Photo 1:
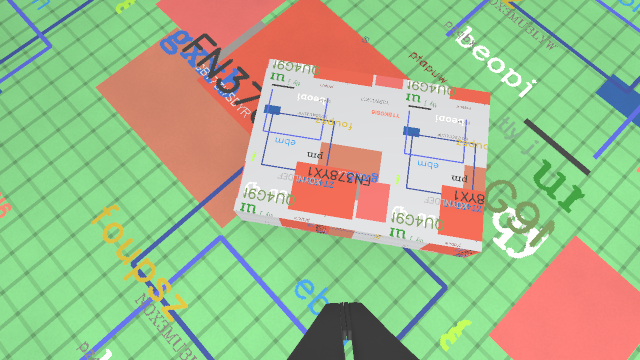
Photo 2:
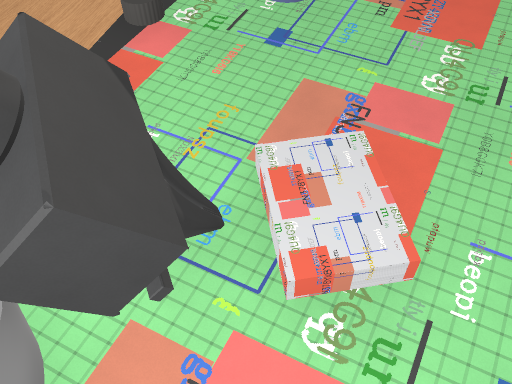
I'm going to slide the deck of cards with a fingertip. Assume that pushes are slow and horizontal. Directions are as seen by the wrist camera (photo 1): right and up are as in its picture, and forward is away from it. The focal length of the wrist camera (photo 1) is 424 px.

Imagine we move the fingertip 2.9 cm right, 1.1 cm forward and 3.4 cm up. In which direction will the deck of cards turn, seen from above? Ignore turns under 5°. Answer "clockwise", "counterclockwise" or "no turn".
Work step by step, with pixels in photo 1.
The push goes from (343, 306) to (416, 209).
In photo 1, it goes mostly up.
The center of mass is at (365, 156).
The push's line passes right of the center of mass.
Pushing up, right of the center of mass, turns it counterclockwise.
Answer: counterclockwise

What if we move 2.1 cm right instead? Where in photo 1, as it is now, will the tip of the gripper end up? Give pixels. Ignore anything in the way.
(402, 306)
